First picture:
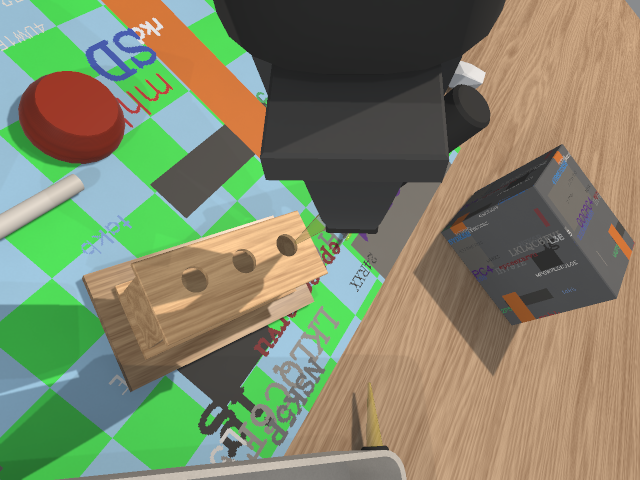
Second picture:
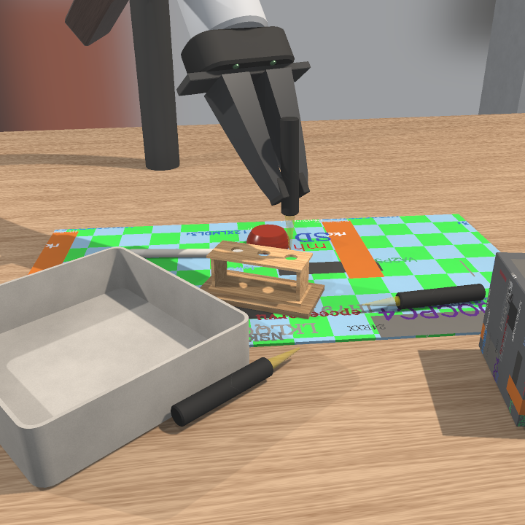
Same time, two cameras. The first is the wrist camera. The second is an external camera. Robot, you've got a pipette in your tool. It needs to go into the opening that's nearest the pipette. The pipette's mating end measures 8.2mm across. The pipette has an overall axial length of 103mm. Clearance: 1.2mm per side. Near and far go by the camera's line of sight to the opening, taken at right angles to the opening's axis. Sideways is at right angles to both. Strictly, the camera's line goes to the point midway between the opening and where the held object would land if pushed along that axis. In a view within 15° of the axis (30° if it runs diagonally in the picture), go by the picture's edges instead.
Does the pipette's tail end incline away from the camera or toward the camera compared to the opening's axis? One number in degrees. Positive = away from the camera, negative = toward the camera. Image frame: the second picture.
2

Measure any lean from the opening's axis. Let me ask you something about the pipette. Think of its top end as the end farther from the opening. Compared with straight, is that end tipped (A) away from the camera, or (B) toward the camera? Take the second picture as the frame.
A

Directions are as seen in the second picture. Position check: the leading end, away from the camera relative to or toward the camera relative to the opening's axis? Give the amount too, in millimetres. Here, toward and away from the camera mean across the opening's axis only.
toward, 1.4 mm

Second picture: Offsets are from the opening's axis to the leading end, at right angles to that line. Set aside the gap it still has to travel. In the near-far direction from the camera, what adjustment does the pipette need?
Move it farther from the camera.

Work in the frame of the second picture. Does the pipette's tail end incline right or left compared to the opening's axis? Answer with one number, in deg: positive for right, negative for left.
-1

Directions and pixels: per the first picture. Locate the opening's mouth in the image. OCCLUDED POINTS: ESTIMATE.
(287,245)

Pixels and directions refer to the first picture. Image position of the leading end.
(296,242)

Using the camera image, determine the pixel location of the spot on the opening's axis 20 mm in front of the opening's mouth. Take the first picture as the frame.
(309,228)

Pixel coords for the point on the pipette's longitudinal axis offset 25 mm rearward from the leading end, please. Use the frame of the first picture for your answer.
(325,219)

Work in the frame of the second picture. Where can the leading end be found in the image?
(290,249)

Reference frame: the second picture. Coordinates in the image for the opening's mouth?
(290,257)

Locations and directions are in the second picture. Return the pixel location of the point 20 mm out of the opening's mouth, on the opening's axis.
(291,234)

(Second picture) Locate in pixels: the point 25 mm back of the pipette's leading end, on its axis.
(290,219)

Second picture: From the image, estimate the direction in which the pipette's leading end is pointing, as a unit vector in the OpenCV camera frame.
[0.02, 0.91, 0.41]

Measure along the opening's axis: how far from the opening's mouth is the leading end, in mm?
7.3 mm

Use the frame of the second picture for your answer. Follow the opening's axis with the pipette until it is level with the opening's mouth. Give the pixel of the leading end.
(290,257)

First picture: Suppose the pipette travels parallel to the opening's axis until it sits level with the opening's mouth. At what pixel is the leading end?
(287,248)

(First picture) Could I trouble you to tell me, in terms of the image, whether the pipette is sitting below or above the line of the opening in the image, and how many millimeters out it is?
Below, 1.4 mm

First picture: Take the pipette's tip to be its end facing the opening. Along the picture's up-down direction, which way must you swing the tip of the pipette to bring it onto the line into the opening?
Upward

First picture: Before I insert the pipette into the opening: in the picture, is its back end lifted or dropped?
Lifted
